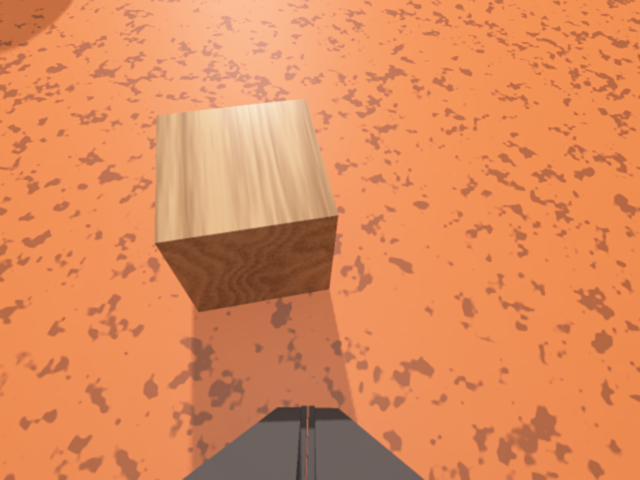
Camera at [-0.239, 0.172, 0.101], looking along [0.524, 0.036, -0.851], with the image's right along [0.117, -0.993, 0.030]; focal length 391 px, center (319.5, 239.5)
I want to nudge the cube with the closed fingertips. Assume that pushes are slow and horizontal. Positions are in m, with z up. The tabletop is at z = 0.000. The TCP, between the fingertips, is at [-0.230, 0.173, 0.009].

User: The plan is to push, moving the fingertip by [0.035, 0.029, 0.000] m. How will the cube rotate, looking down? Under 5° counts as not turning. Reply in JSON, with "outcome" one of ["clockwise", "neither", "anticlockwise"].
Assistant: {"outcome": "clockwise"}

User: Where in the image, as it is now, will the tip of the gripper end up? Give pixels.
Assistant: [217, 268]

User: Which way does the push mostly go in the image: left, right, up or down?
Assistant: up
